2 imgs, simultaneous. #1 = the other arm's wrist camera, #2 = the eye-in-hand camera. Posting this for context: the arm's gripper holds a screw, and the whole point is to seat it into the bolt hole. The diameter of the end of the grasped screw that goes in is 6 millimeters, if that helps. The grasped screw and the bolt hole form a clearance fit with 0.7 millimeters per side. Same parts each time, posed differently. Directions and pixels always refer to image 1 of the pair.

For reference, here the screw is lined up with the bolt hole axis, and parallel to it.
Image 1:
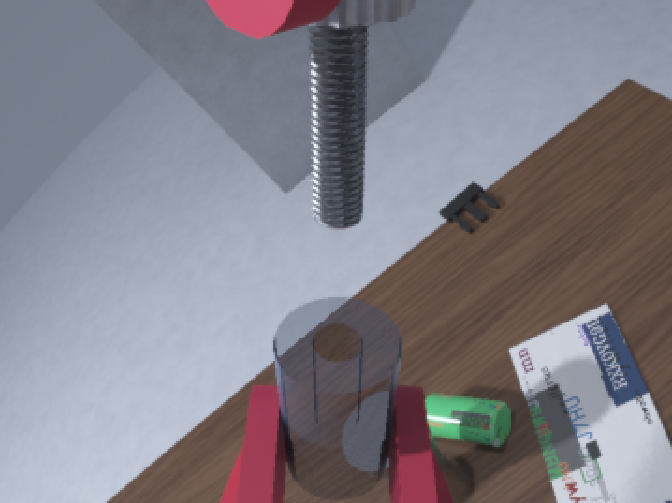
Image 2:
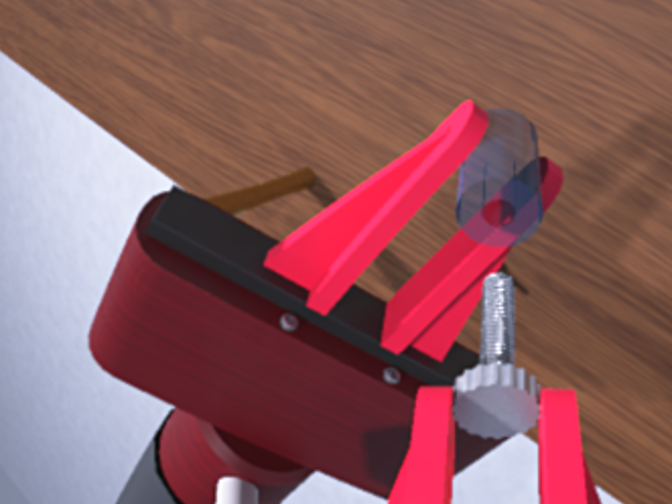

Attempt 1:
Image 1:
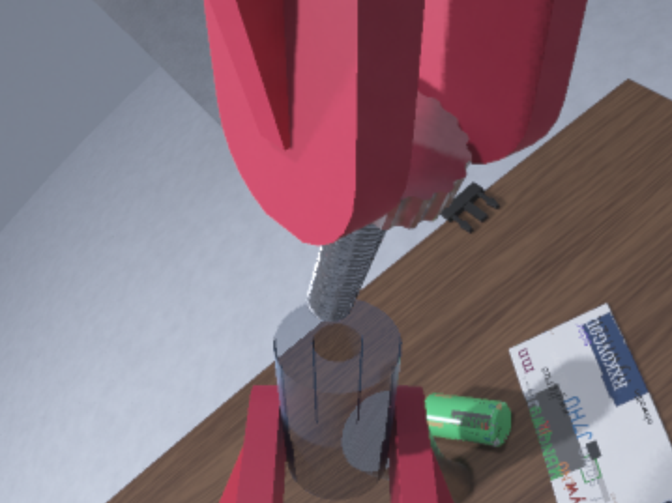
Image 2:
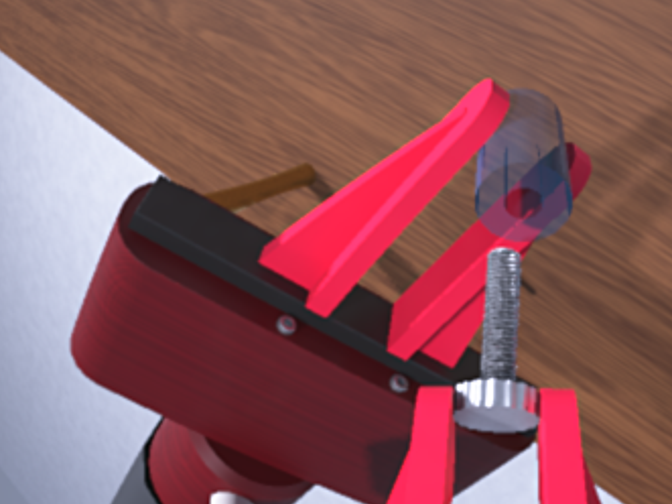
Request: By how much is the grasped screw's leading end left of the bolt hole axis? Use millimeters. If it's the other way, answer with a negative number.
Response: +1.1
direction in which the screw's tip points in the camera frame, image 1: [-0.18, 0.38, 0.91]
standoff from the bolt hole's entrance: 12.4 mm

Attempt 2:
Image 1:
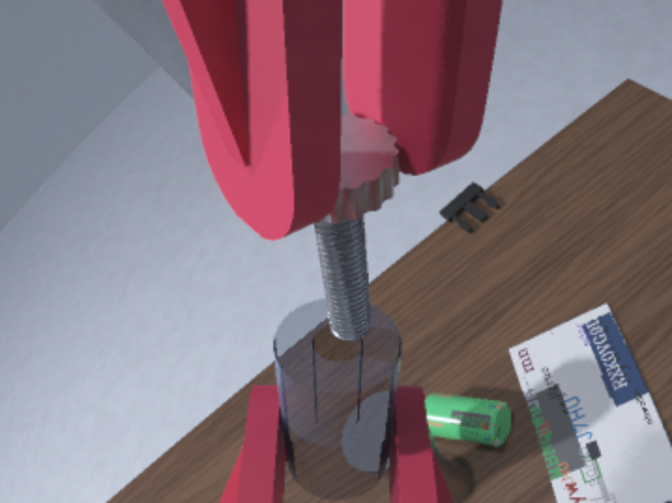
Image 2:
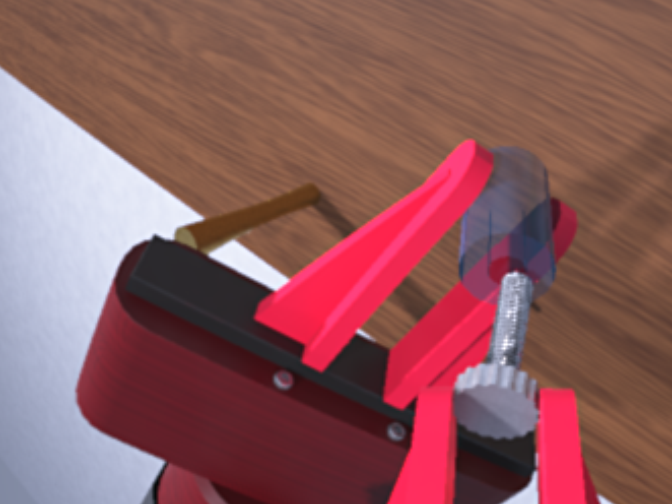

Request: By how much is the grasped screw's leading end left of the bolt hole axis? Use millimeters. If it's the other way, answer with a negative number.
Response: -1.9
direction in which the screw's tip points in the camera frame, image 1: [0.10, 0.56, 0.82]
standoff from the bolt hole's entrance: 2.9 mm

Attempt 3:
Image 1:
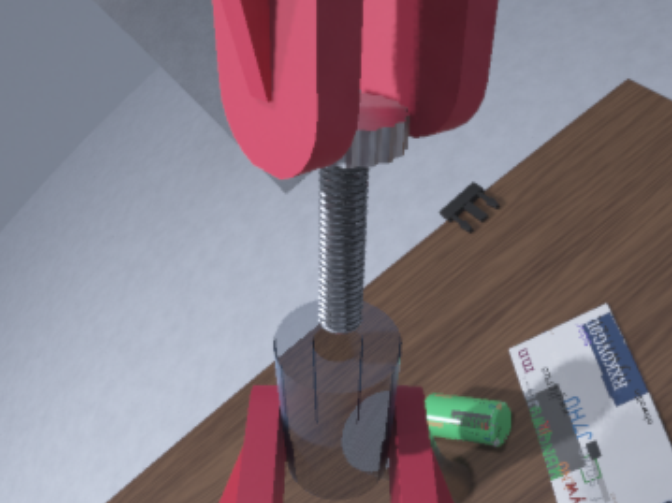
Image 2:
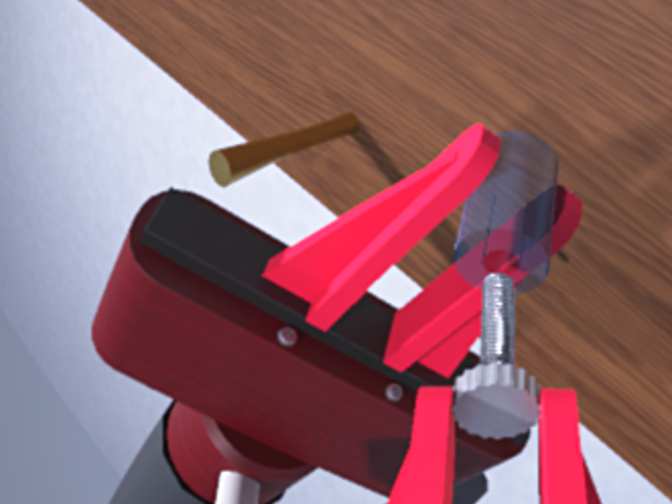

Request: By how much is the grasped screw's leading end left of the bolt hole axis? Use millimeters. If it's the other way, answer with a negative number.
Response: -0.4
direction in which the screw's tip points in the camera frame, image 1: [-0.01, 0.74, 0.67]
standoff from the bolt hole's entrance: 4.8 mm

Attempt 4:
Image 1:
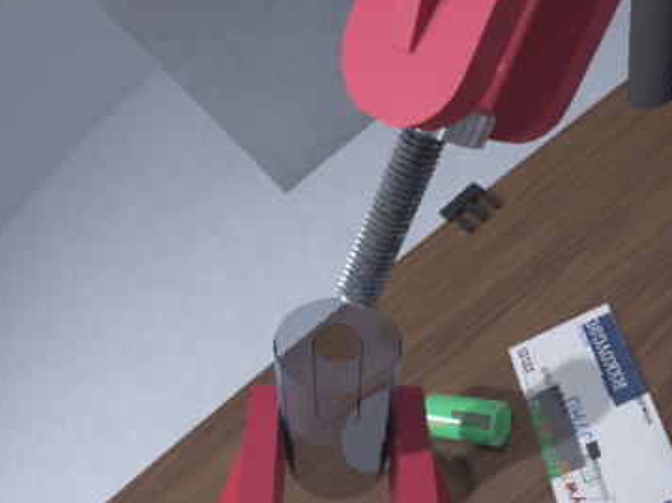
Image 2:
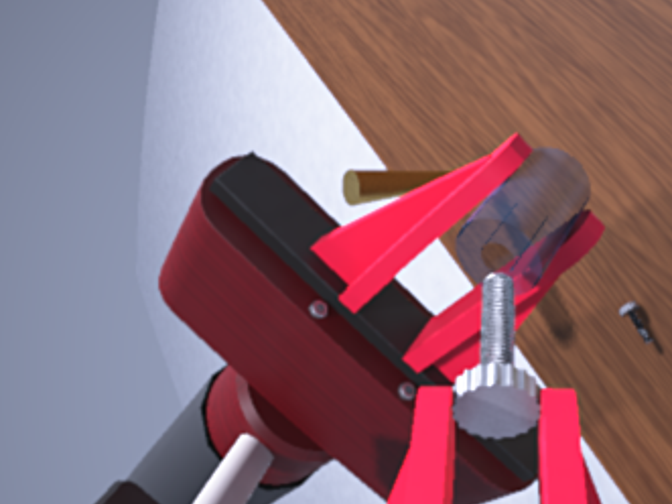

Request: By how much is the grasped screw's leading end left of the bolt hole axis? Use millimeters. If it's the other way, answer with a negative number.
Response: -2.5
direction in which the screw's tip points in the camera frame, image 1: [-0.32, 0.76, 0.57]
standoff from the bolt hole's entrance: 7.1 mm
